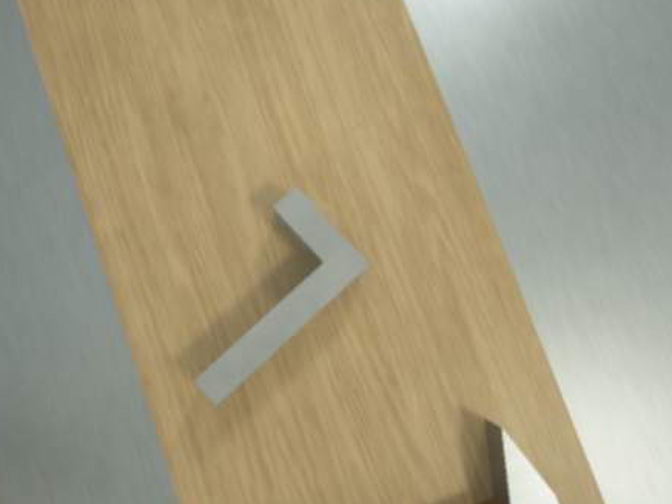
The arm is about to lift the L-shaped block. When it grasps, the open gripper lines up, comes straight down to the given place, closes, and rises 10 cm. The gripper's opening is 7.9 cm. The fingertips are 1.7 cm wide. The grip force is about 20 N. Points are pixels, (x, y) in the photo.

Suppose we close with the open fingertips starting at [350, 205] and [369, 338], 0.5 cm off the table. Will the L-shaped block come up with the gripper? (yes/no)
no
